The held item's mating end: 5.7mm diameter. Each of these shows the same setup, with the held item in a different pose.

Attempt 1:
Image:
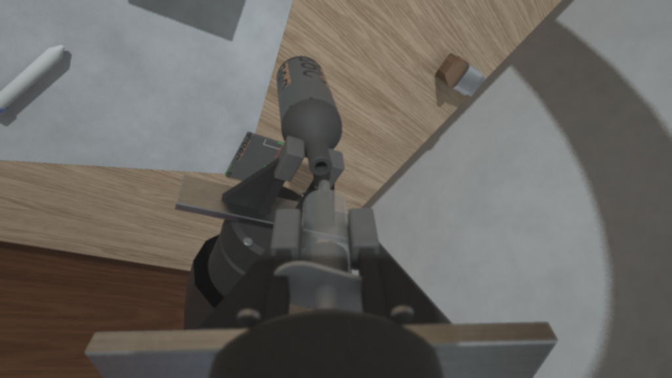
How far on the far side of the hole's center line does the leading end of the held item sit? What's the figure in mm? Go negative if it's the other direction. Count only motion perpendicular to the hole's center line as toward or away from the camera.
1.8

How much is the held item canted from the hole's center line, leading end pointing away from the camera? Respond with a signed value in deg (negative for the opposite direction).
3

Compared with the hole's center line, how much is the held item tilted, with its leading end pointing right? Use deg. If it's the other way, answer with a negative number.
7

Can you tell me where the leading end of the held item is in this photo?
(324, 184)

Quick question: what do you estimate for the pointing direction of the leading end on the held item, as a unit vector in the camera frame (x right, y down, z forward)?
[-0.03, -0.60, 0.80]

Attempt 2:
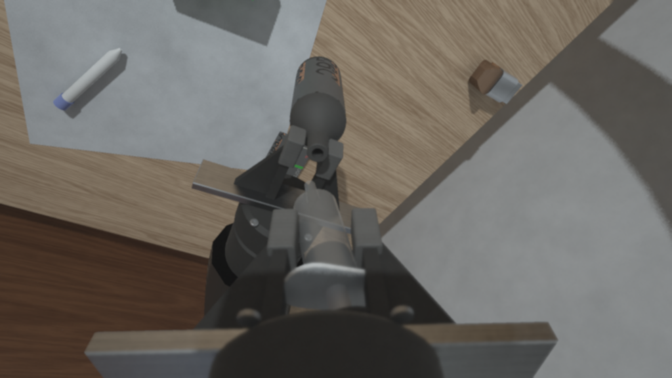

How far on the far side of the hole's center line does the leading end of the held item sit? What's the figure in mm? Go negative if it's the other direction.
0.2

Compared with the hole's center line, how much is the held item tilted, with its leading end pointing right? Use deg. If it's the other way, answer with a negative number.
-10

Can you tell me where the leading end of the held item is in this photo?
(309, 184)

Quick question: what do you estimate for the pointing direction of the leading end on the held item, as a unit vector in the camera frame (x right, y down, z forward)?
[-0.20, -0.59, 0.78]

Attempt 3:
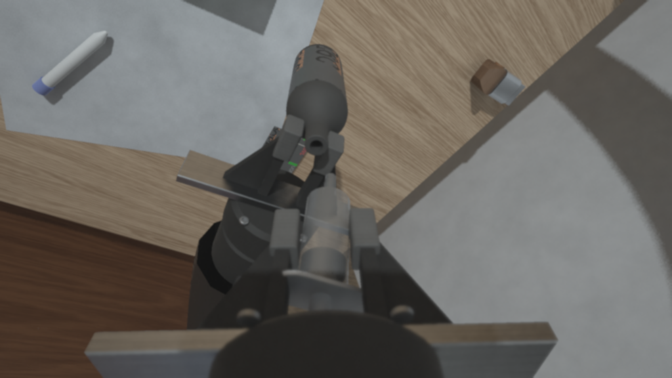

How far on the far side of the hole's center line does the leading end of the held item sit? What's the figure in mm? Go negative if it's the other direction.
8.3

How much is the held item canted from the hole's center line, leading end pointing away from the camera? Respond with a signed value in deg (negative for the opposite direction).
-8

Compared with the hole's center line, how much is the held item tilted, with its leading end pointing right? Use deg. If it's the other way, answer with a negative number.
4

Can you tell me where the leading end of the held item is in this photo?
(330, 176)

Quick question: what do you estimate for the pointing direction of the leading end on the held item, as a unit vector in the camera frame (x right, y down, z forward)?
[0.05, -0.70, 0.72]
